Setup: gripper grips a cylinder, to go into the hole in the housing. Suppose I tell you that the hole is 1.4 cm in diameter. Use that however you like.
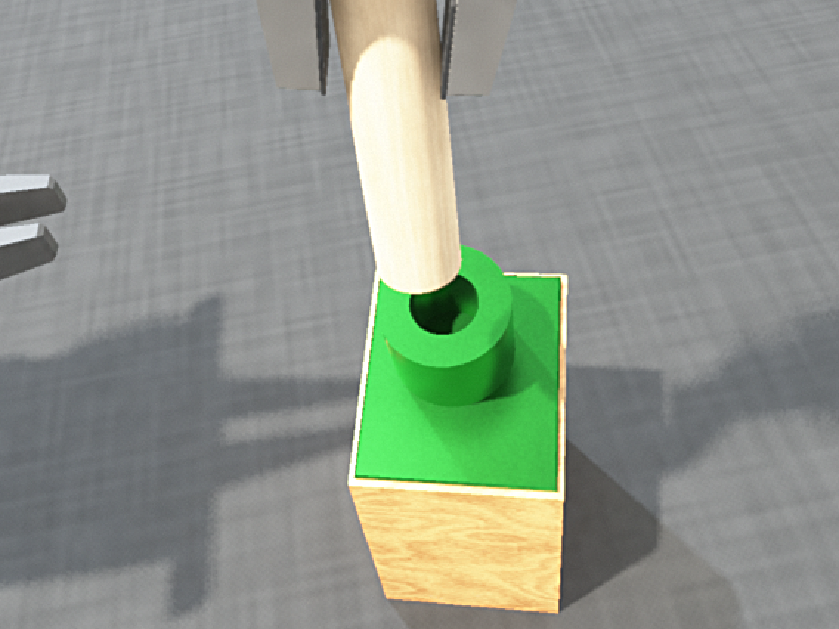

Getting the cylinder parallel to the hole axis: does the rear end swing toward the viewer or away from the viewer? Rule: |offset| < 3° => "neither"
toward
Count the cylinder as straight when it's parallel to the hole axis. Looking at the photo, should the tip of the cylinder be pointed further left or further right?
It should be pointed further right.
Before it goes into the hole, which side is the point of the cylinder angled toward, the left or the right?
It's angled toward the left.
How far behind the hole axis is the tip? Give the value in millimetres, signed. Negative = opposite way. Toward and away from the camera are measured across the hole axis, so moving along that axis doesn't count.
-11.7
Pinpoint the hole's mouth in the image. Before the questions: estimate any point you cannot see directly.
[443, 302]
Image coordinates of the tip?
[419, 262]
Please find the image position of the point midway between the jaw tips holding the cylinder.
[384, 71]
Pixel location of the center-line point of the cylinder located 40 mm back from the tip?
[388, 36]
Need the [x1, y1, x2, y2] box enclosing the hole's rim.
[408, 271, 478, 335]
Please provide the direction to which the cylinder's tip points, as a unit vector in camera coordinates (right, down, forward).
[0.10, 0.75, 0.65]
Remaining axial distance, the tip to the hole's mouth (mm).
39.6 mm
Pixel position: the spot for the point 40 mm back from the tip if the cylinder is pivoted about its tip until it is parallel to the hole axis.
[380, 104]
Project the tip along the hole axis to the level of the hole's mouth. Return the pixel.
[443, 359]
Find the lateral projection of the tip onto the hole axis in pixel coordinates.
[420, 197]
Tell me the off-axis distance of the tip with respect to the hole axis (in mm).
11.9 mm
